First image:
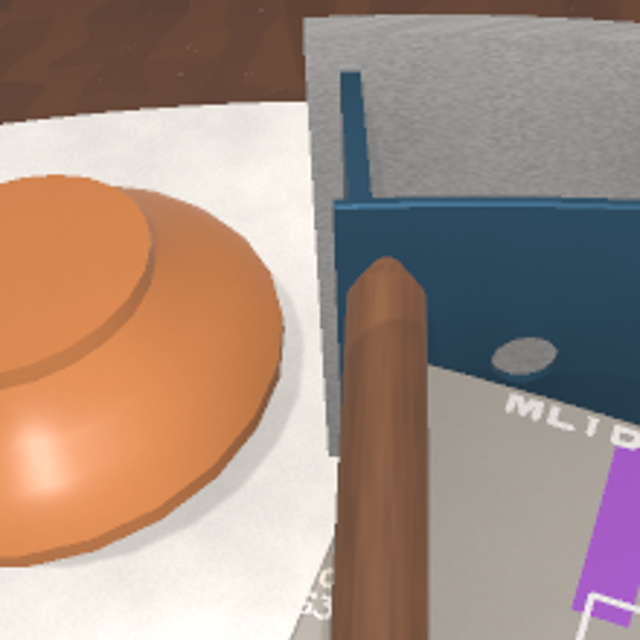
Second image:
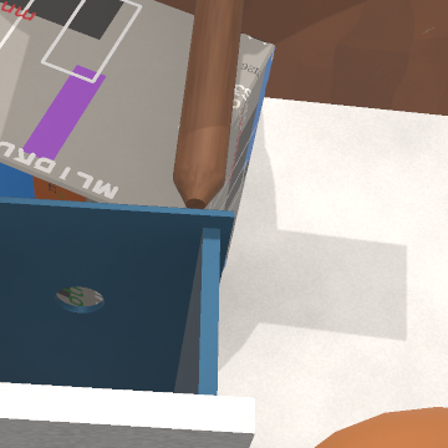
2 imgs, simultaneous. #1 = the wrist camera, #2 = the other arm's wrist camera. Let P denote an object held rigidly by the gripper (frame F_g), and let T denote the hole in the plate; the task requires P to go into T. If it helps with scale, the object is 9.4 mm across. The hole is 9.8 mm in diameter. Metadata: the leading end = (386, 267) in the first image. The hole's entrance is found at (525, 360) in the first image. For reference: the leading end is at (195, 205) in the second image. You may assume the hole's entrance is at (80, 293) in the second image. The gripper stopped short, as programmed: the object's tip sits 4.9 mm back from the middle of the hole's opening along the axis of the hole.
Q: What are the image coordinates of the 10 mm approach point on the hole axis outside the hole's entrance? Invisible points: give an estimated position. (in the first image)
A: (535, 414)
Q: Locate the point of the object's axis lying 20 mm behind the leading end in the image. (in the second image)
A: (206, 117)
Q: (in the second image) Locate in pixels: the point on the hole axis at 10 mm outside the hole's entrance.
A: (83, 251)
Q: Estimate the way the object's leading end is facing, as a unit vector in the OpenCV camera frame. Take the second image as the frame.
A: [-0.13, 0.91, -0.38]
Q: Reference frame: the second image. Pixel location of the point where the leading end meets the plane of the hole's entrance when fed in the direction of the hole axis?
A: (194, 228)
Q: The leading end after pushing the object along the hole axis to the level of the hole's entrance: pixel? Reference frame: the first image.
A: (384, 241)
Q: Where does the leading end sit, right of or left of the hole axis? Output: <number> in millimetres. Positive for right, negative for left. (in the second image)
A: 21
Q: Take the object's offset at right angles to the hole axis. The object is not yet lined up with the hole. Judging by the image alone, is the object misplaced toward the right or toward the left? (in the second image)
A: Toward the right
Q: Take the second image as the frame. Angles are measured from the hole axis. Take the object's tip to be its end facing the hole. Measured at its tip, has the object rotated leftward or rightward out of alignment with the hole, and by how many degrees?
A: Leftward, 4°
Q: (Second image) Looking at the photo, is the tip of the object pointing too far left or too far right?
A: It's pointing too far left.
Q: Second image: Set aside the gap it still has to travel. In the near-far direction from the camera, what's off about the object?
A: It's too near the camera.
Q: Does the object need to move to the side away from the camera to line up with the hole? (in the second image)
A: Yes
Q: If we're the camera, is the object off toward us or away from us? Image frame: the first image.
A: toward us
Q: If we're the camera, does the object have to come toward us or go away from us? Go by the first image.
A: away from us
